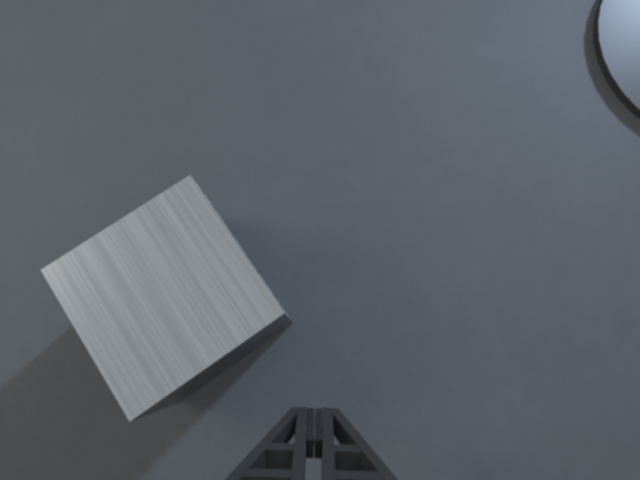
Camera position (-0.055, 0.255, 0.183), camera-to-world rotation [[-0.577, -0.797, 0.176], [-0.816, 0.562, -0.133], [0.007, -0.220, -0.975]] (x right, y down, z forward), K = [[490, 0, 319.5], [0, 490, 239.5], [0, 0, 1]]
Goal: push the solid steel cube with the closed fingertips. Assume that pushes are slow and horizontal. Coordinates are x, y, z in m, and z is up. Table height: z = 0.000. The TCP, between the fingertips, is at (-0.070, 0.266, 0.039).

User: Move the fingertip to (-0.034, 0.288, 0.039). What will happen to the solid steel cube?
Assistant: It slides, and turns clockwise by about 20° (seen from above).
